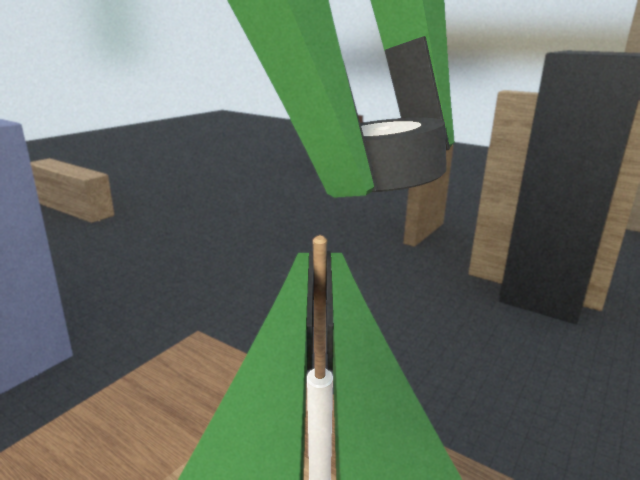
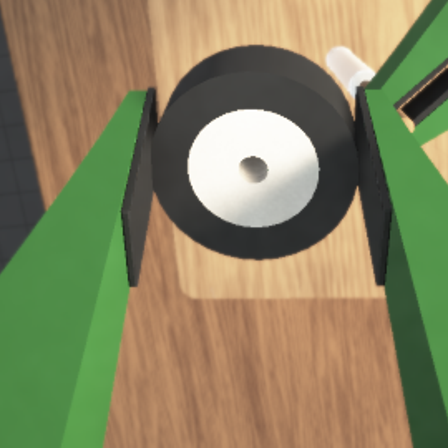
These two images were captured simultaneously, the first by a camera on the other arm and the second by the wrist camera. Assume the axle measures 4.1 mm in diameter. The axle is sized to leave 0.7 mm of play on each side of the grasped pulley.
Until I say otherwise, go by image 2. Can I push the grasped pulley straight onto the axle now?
Not yet. Swing the grasped pulley's tail end 4.0° to the right and 13.7° toward the top of the picture, pivoting on its leading end. Shift the grasped pulley 31.1 mm to the right and 0.6 mm toward the bottom of the picture. Then slide it straight on.
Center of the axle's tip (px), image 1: (319, 237)
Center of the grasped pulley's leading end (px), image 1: (386, 175)
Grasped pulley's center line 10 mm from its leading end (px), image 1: (383, 145)
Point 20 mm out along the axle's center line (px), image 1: (319, 177)
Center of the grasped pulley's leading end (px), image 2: (258, 134)
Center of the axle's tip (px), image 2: (405, 127)
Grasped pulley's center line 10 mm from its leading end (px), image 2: (255, 156)
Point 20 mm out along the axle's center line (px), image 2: (425, 148)
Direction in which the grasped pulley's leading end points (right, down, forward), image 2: [0.08, -0.33, 0.94]
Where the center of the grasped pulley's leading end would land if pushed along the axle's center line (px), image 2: (258, 124)
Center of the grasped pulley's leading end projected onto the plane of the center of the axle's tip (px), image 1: (384, 201)

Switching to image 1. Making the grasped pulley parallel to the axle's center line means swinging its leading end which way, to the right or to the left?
Left
